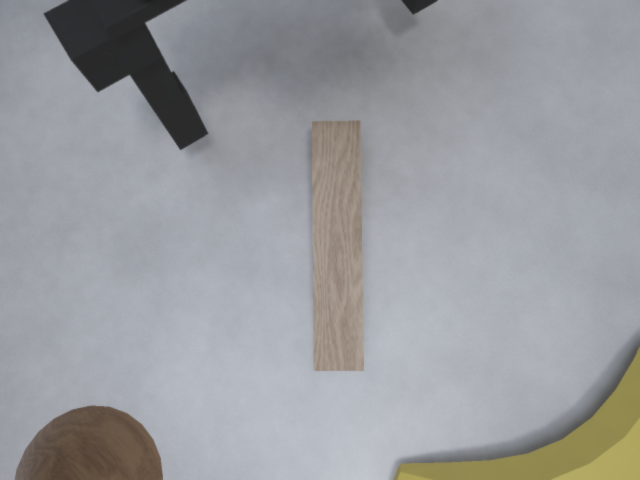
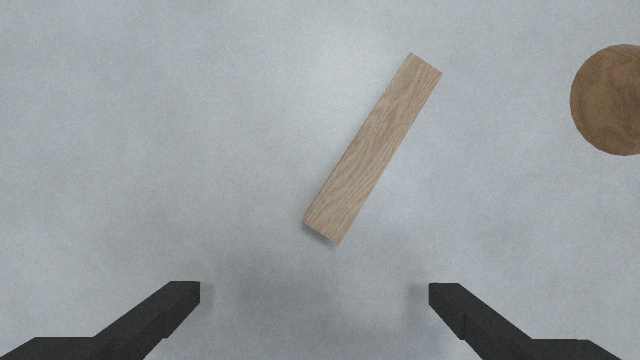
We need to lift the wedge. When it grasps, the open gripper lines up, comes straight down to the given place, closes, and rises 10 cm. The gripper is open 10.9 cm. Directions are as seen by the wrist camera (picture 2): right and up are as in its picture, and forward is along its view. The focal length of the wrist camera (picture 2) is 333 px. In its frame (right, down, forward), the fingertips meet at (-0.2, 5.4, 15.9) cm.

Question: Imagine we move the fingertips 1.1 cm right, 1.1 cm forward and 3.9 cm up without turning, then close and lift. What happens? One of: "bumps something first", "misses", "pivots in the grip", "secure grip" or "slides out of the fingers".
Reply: slides out of the fingers

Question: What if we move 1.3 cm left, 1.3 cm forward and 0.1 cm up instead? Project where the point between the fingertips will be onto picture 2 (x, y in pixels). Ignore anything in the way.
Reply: (291, 282)
